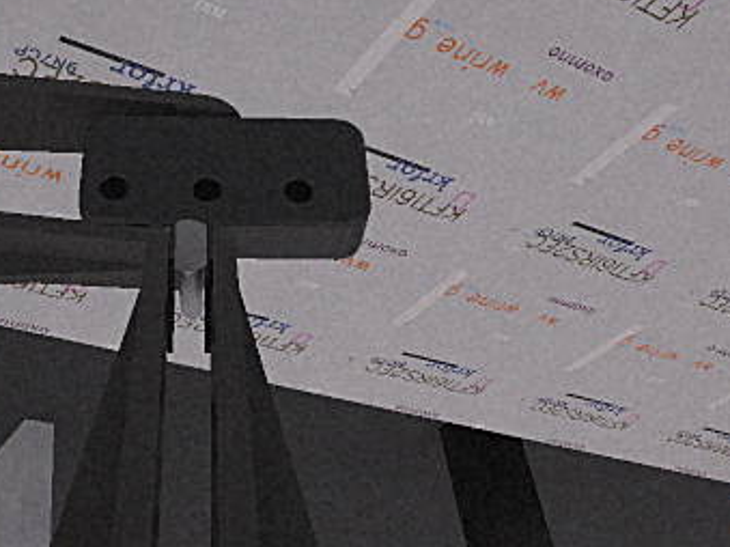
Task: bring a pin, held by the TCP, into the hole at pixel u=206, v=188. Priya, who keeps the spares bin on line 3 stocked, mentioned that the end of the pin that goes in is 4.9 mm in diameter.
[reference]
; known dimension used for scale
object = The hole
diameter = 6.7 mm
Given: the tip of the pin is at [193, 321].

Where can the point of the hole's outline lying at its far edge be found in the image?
[207, 176]

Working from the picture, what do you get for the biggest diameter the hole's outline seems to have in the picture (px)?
29

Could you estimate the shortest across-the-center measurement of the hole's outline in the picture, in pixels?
23

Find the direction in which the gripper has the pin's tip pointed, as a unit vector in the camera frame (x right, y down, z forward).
[0.00, 0.53, 0.85]

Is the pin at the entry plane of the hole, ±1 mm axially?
Yes

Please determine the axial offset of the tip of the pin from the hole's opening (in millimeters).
0.2

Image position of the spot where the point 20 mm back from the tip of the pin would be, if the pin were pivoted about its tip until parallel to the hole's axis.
[193, 276]

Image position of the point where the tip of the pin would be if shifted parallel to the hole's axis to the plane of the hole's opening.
[193, 321]

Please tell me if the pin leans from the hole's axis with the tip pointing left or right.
Right

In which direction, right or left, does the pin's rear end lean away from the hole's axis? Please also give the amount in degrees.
2° left

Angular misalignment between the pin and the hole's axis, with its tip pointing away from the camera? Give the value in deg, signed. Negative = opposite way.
+2

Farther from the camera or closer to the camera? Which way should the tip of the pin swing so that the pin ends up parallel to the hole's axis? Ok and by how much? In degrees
2° closer

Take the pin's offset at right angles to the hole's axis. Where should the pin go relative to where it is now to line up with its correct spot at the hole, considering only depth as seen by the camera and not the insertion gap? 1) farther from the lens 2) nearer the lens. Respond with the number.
1

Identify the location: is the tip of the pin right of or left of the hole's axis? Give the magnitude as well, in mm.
2.4 mm left

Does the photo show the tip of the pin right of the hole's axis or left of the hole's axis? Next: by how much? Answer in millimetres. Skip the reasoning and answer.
2.4 mm left
